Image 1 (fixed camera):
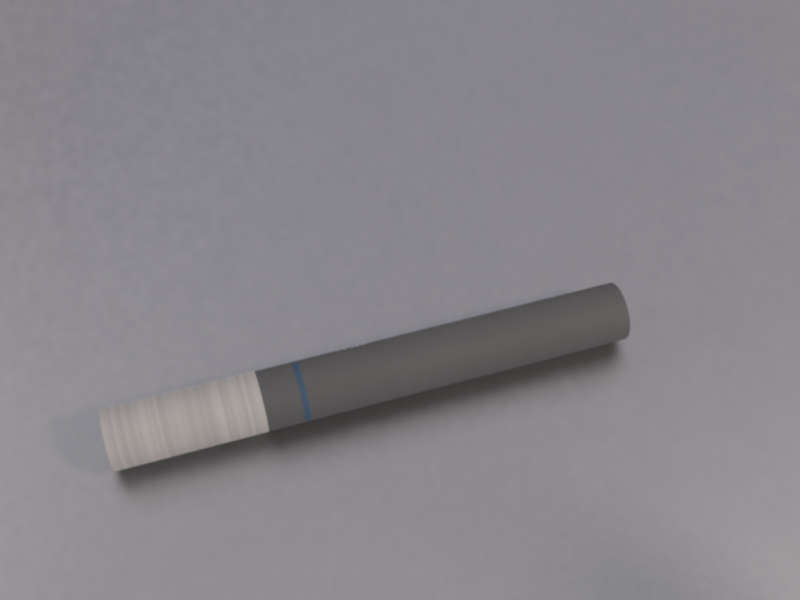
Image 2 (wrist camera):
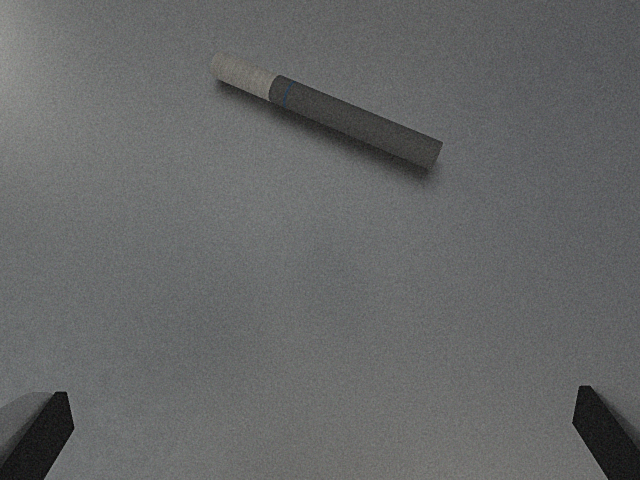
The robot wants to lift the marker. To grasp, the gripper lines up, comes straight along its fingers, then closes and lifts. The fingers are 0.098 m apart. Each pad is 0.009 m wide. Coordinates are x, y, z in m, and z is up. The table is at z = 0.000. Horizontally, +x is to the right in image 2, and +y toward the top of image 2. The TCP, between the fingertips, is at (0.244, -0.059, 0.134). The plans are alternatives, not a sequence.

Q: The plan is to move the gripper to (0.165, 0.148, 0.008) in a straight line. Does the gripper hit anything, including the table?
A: Yes.

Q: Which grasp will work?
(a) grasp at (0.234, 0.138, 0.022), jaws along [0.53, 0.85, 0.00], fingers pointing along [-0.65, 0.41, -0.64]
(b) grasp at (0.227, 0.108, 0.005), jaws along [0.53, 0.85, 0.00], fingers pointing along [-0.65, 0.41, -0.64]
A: (b)

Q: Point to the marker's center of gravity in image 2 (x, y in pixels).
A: (320, 107)

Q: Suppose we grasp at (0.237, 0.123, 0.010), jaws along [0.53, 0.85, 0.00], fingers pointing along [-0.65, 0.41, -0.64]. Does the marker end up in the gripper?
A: Yes.

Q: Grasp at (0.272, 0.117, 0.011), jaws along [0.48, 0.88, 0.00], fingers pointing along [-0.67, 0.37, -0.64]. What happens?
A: It's held firmly, and lifts cleanly.

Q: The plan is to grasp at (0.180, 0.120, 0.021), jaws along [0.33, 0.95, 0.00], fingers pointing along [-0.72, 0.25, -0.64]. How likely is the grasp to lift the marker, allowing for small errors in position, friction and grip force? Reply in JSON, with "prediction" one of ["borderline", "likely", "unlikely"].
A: {"prediction": "unlikely"}
